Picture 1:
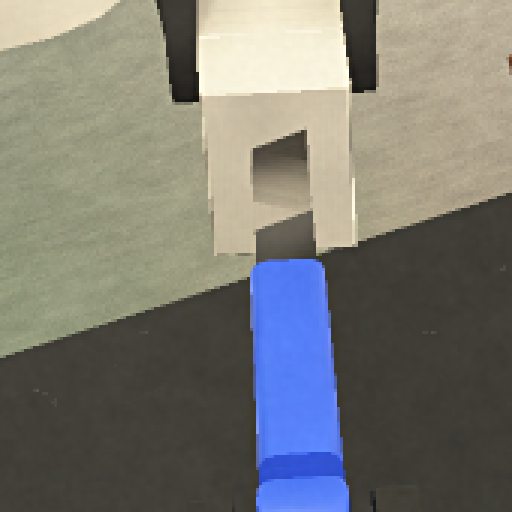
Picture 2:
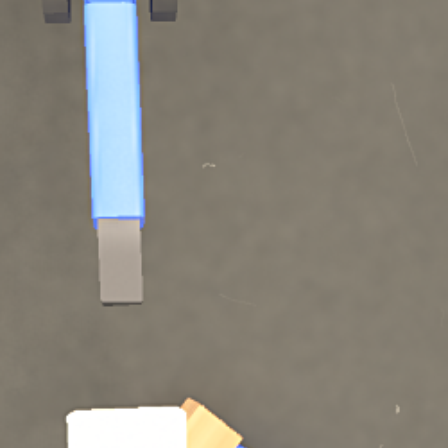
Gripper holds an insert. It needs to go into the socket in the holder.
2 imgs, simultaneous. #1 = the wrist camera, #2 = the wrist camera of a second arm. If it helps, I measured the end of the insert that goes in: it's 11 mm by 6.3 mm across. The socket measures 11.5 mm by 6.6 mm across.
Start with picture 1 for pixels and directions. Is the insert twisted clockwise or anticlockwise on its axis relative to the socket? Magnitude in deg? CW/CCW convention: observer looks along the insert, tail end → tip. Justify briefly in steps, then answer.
Across its tip, its midline runs from (258, 254) to (313, 250)
Matched to the socket, that would run from (258, 254) to (313, 250)
So it's rolled about 0°
So: 0°
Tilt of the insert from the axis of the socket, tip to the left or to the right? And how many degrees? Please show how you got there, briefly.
Tip at (286, 252)
30 mm back along its center line: (298, 426)
If it were straight, that would be at (298, 426)
The difference has a component of 0.0 px to the left
At about 10.46 px/mm, that's 0.0 / 10.46 = 0.0 mm
Its tail end leans asin(0.0 / 30) = 0° that way
So: 0°
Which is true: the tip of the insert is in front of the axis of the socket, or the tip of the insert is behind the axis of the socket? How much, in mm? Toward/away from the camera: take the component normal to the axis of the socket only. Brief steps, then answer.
Picture 1: tip at (286, 252), socket at (280, 173)
Picture 2: tip at (122, 303), socket at (126, 410)
Let g be the gap along the axis, d the offset away from picture 1's camera, and s the offset to the right in picture 1
s ≈ 0.0 mm
In picture 1 it looks 8.4 mm out along the axis: 0.52 g + 0.85 d = 8.4
In picture 2 it looks 16.2 mm out along the axis: 1.0 g + 0.02 d = 16.2
Solving: g = 16.2 mm, d = 0.0 mm
So: 0.0 mm
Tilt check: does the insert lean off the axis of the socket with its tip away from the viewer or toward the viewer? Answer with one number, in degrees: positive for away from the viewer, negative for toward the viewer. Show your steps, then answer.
If it were straight, the insert would be seen about 34° from end-on
It's seen about 34° from end-on
Its tail end leans 34 - 34 = 0°
So: 0
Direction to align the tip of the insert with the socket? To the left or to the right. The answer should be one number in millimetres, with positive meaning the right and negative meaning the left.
0.0
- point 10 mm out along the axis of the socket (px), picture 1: (283, 221)
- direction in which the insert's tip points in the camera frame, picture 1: [-0.09, -0.62, 0.78]
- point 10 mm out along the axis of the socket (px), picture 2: (123, 344)
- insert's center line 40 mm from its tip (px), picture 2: (111, 36)
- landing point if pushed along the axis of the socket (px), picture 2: (126, 410)
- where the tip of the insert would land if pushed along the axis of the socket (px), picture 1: (280, 173)
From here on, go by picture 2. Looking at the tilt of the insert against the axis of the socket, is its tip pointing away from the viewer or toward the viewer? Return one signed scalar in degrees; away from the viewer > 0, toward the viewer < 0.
0
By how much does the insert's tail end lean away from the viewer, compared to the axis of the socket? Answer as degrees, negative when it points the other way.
0
